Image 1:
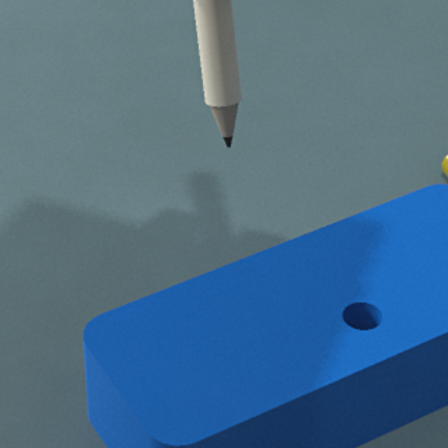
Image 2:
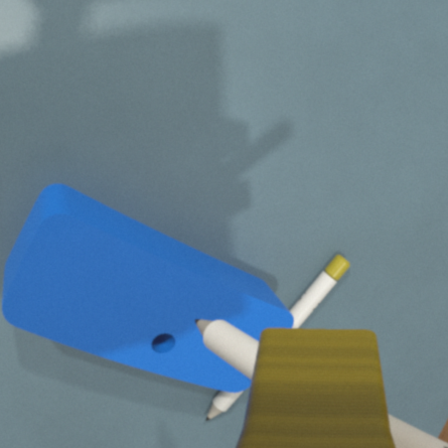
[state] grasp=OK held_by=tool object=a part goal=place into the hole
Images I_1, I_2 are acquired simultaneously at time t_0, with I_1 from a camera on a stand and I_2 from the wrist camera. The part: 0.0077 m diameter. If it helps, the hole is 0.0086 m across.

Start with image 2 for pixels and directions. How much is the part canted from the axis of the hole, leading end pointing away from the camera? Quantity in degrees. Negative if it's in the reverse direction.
9

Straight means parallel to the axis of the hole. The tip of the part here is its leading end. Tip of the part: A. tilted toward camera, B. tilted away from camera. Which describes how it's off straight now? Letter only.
B

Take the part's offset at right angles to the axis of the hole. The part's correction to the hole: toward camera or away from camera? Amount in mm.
Away from camera, 30.8 mm.

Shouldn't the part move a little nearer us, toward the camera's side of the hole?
No

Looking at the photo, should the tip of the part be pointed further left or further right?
It should be pointed further right.

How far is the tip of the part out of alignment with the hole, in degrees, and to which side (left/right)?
15 degrees, left
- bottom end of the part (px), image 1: (229, 146)
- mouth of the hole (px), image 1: (362, 316)
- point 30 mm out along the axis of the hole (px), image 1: (371, 208)
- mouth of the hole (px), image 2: (163, 343)
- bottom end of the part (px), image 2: (195, 320)
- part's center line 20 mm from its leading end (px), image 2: (239, 350)
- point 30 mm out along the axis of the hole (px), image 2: (190, 404)
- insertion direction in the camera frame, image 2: [-0.50, -0.36, 0.79]
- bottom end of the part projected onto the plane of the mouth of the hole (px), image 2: (163, 258)
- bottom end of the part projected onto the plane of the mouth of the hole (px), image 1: (227, 263)

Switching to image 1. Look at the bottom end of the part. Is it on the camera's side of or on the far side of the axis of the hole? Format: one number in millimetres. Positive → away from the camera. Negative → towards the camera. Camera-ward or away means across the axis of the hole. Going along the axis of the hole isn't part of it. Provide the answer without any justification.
14.1

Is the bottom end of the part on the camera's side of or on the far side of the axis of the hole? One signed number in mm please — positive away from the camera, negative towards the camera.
14.1

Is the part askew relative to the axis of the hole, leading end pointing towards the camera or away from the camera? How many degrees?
towards, 15°

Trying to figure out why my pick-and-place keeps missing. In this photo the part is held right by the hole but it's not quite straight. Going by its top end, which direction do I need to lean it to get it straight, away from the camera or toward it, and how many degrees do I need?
Toward the camera, 15°
